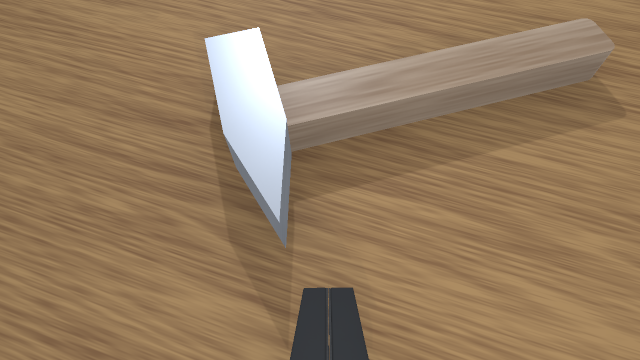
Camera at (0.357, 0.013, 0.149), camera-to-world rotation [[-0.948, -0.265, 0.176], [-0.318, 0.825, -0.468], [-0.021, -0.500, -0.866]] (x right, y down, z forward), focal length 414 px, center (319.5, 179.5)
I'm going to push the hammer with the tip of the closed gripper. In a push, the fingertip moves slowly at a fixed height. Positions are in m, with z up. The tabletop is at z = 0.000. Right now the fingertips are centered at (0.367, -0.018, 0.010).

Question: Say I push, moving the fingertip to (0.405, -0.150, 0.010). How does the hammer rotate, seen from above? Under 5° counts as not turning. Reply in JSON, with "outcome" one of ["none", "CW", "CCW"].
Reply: {"outcome": "CCW"}

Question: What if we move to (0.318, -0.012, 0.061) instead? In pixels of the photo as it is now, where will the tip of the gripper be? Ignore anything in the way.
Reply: (558, 349)
